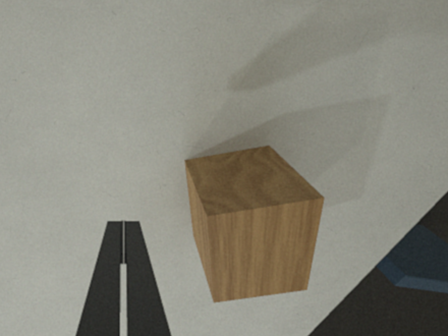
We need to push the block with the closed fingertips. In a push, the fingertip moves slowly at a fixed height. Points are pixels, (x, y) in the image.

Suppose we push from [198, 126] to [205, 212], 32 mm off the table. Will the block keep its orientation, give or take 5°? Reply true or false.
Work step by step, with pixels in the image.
In the image, it goes mostly down.
The center of mass is at [242, 221]. Projected to the push's height, it's at [244, 225].
The push's line passes left of the center of mass.
Pushing down, left of the center of mass, turns it counterclockwise.
Answer: false
